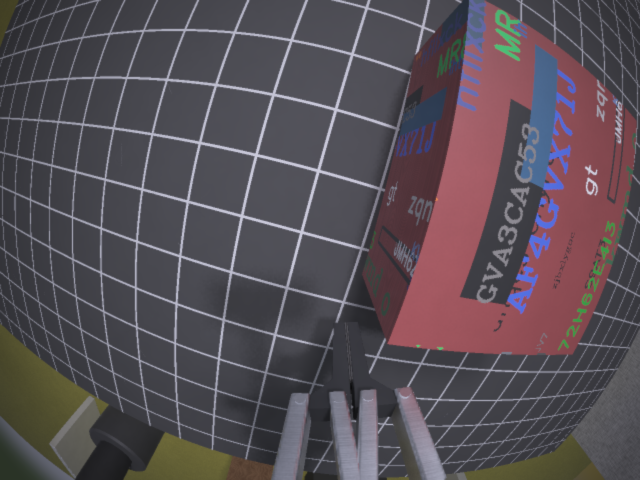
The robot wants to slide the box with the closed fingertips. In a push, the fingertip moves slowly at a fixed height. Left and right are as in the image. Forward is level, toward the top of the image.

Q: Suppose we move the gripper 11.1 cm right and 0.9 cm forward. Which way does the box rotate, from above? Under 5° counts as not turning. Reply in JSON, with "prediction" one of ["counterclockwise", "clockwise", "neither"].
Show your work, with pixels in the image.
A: The push goes from [345, 331] to [523, 303].
In the image, it goes mostly right.
The center of mass is at [513, 196].
The push's line passes below the center of mass.
Pushing right, below the center of mass, turns it counterclockwise.
Answer: {"prediction": "counterclockwise"}

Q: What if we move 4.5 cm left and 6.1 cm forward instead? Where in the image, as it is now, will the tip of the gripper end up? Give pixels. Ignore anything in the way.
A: [249, 213]
